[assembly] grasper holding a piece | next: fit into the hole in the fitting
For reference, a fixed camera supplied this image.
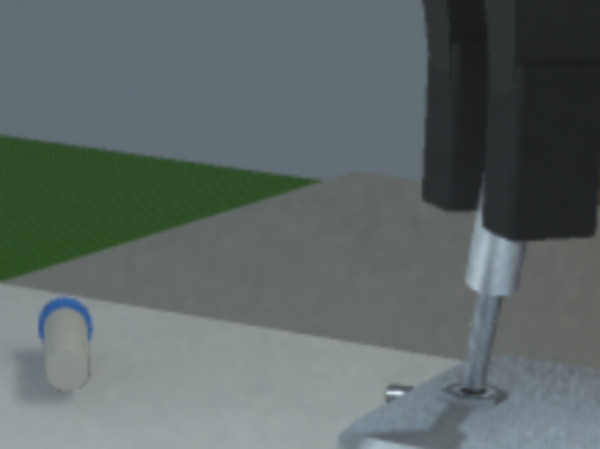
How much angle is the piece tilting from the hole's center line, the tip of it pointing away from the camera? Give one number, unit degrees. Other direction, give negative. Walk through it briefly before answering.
If it were straight, the piece would be seen about 75° from end-on
It's seen about 61° from end-on
Its tail end leans 75 - 61 = 14° towards the camera, so its tip points away from the camera
Final answer: 14

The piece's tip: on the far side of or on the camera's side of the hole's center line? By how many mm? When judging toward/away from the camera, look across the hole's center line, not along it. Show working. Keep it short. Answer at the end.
Tip at [471, 386], hole at [474, 390]
Gap along the axis ≈ 0.5 mm
Pushed straight in, it lands at [471, 390]
Its miss has a component of 0.8 px away from the camera
Scale that way ≈ 1.73 px/mm
Offset = 0.8 / 1.73 = 0.5 mm
Final answer: far side, 0.5 mm

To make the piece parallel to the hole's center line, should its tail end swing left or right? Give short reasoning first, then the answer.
Tip at [471, 386]
20 mm back along its center line: [494, 271]
If it were straight, that would be at [480, 259]
The difference has a component of 14.3 px right
At about 6.67 px/mm, that's 14.3 / 6.67 = 2.1 mm
Its tail end leans asin(2.1 / 20) = 6° that way, so its tip points left
Final answer: left

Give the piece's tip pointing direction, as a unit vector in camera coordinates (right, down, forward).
[-0.13, 0.83, 0.54]

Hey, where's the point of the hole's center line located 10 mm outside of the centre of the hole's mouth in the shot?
[478, 327]

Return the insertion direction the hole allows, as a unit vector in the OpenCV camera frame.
[-0.05, 0.94, 0.33]

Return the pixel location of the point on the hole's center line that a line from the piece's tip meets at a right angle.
[474, 387]
